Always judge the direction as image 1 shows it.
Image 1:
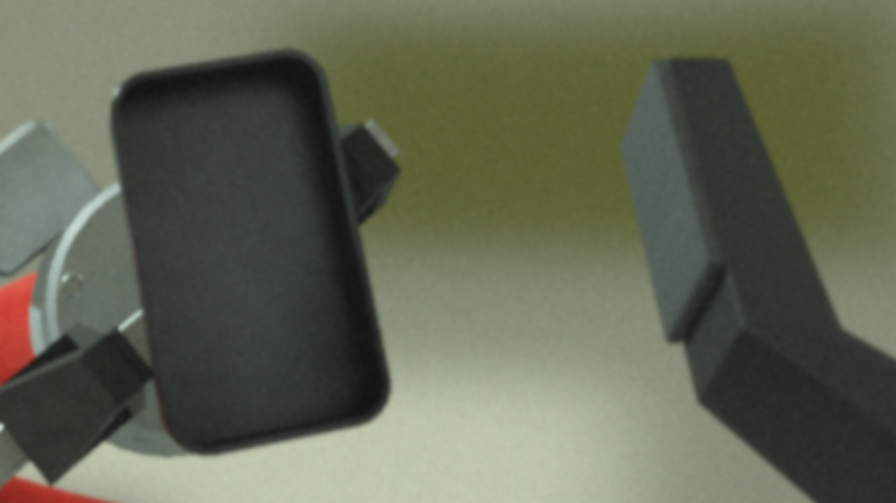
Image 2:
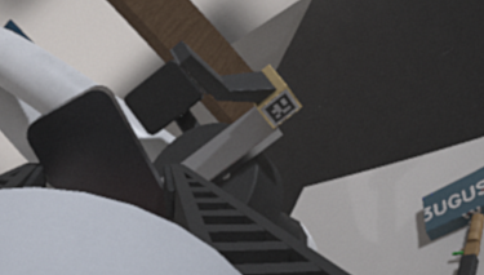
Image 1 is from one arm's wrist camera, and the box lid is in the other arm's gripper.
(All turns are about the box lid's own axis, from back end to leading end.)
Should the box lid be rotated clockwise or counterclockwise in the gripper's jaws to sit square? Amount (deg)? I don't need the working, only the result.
Counterclockwise, 29°
